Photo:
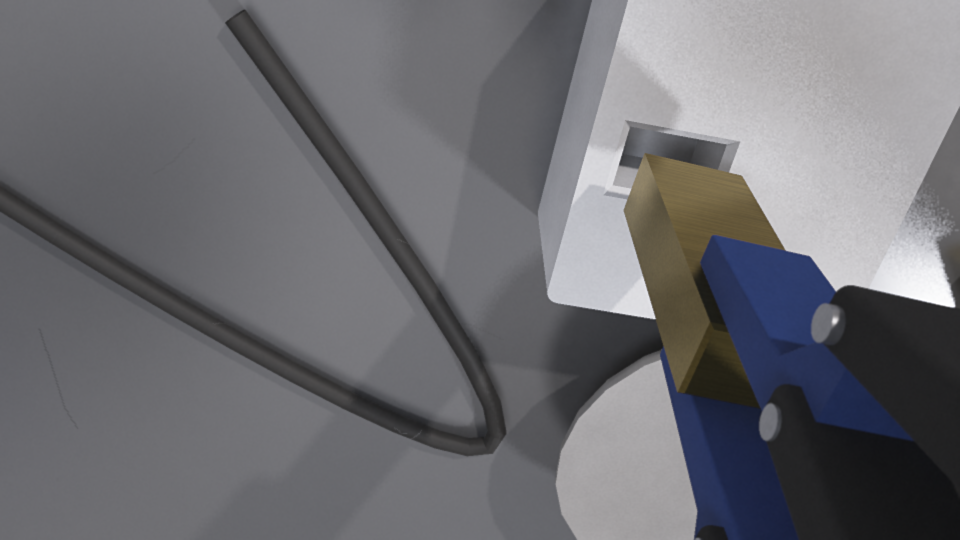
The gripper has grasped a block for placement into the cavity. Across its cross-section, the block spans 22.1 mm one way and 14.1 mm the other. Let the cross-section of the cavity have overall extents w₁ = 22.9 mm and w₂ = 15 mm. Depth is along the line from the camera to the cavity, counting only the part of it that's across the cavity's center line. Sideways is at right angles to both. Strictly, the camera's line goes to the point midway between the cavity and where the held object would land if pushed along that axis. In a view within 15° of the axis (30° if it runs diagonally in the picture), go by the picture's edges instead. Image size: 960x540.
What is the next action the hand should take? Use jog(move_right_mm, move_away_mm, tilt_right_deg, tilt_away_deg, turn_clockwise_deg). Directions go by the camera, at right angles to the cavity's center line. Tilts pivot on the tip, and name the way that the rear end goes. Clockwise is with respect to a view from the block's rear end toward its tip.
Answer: jog(-0.2, -0.1, 0, 0, -3)
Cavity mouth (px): (670, 168)
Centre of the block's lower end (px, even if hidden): (681, 191)
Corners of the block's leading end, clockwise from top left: (646, 155), (736, 176), (714, 225), (627, 206)
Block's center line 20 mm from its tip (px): (700, 236)
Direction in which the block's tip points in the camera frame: [0.00, -0.52, 0.85]
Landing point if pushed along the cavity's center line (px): (671, 168)
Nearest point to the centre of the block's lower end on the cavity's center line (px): (680, 191)
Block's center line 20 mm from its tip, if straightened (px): (700, 236)
